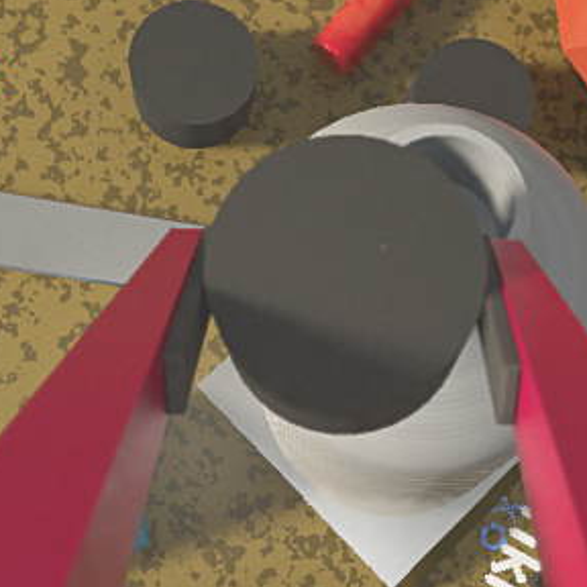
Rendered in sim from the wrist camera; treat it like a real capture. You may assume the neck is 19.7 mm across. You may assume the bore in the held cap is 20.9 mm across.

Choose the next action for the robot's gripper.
Move the held cap 8.5 mm right and 15.3 mm away from the camera. Then guide it straight on.
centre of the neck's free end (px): [443, 202]
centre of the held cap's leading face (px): [344, 316]
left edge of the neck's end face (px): [356, 187]
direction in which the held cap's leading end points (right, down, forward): [-0.04, 0.23, 0.97]
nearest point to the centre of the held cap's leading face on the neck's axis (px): [445, 196]
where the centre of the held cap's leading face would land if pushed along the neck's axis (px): [344, 320]
